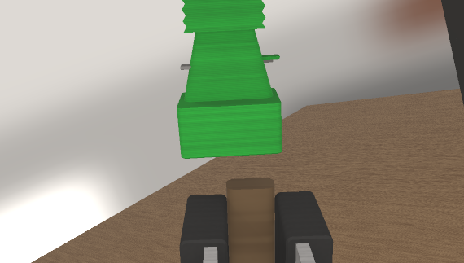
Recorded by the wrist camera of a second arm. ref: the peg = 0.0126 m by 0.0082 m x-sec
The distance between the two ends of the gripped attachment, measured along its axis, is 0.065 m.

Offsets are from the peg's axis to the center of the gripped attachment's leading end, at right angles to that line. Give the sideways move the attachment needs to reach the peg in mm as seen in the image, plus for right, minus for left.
+5 mm
